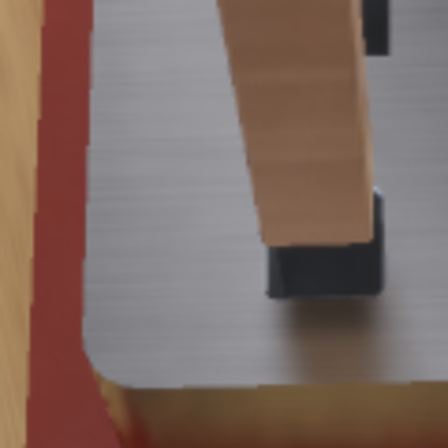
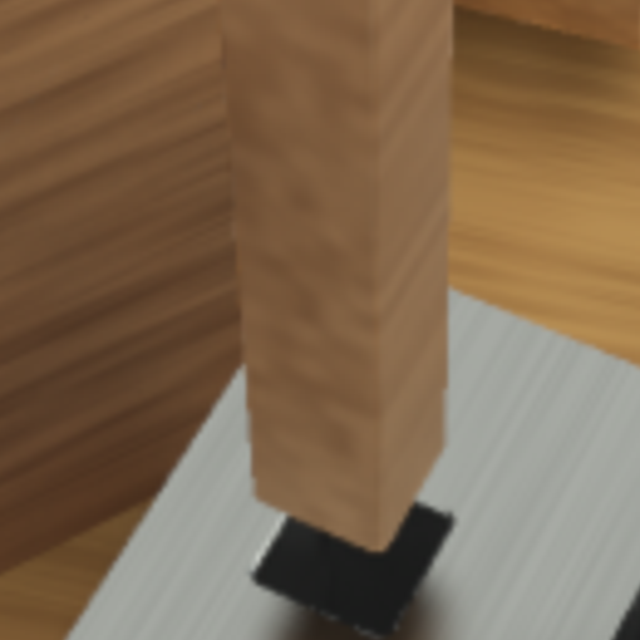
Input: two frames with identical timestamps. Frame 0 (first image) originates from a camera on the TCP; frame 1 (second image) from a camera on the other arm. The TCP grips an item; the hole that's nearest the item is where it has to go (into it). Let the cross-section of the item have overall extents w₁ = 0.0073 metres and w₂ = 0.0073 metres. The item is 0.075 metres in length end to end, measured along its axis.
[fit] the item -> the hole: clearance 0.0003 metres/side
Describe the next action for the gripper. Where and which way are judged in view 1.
It's lined up and straight, so push it straight in.
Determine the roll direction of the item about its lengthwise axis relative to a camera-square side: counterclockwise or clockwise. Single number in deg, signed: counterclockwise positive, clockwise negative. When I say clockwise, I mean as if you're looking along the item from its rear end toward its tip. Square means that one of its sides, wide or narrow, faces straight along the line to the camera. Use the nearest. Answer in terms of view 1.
-7
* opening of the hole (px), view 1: (324, 242)
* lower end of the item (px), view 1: (317, 196)
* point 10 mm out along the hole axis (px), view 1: (314, 177)
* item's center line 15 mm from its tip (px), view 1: (302, 86)
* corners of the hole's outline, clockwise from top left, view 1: (266, 192), (381, 188), (382, 293), (266, 296)
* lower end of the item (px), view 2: (350, 472)
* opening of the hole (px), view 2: (352, 546)
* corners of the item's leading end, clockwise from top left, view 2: (320, 388), (449, 443), (382, 559), (249, 501)
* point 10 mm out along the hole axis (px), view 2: (349, 442)
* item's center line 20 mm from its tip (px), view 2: (344, 238)
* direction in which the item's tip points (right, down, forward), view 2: [-0.05, 0.64, 0.77]
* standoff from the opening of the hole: 7.2 mm
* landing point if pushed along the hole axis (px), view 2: (352, 546)
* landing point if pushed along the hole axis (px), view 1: (324, 242)
